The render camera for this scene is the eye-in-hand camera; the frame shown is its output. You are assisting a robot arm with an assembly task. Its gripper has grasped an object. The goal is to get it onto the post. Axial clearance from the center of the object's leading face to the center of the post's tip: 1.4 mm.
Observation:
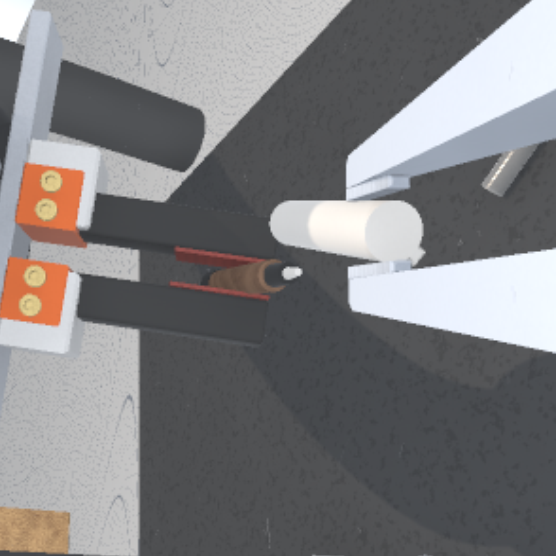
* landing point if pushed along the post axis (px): (288, 223)
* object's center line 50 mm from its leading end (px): (384, 231)
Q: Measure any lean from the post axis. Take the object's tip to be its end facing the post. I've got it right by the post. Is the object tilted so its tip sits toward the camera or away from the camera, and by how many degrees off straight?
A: Tip away from the camera, 8°
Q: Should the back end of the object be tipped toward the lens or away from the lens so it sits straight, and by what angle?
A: Away from the lens, 8°
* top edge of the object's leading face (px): (286, 201)
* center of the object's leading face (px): (290, 222)
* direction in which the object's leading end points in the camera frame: [-0.18, -0.19, 0.96]
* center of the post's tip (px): (298, 271)
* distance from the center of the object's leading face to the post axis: 11.6 mm
